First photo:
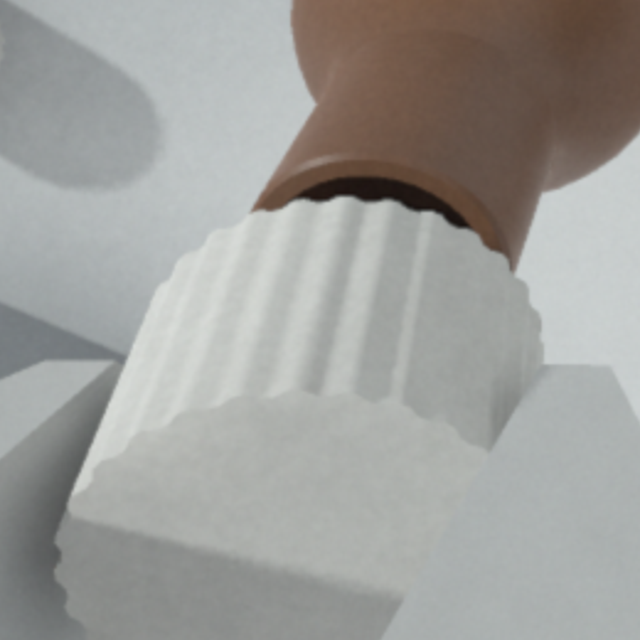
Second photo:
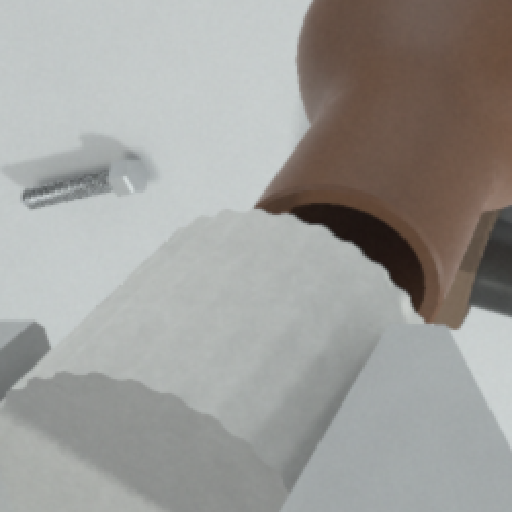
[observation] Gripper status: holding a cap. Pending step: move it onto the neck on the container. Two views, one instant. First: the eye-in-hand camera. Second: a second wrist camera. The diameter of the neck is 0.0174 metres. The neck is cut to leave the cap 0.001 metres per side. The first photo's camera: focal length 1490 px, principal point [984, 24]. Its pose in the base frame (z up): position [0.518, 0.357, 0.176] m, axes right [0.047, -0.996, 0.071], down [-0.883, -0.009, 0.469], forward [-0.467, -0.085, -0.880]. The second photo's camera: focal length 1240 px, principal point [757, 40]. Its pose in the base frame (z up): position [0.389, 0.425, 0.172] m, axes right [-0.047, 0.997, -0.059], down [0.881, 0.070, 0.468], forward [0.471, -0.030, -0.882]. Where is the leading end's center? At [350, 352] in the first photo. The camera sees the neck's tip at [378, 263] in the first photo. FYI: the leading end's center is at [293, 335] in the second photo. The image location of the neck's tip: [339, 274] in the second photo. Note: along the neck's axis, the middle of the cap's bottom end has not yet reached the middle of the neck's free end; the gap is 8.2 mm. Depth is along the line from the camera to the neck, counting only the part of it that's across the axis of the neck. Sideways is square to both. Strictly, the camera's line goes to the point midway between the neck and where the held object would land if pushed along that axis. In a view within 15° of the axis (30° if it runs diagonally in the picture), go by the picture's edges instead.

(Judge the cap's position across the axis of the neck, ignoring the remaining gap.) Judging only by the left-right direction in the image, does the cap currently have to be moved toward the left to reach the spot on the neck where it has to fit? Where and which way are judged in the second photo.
No

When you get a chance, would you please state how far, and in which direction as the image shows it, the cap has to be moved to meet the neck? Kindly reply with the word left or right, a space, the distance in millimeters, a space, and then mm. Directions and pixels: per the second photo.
right 1 mm

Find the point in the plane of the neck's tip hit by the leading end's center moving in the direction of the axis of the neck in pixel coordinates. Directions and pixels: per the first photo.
[387, 271]

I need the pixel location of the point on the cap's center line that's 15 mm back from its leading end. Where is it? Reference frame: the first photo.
[310, 532]

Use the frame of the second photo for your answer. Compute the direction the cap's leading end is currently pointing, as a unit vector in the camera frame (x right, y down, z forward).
[0.21, -0.46, 0.86]

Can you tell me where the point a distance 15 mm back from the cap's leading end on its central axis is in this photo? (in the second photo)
[171, 486]

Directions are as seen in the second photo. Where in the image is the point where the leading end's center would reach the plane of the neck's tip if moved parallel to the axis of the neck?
[332, 267]

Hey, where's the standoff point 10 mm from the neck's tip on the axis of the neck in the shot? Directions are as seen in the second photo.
[291, 358]

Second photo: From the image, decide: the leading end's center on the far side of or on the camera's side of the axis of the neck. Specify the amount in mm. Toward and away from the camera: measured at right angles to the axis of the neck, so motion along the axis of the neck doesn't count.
0 mm

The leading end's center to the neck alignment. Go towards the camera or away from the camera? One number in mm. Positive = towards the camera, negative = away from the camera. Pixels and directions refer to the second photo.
0

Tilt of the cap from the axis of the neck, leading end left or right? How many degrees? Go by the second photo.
Right, 8 degrees

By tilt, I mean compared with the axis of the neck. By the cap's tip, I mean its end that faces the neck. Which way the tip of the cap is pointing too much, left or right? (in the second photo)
It points too much to the right.

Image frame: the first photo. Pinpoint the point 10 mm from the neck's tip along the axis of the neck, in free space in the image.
[331, 363]
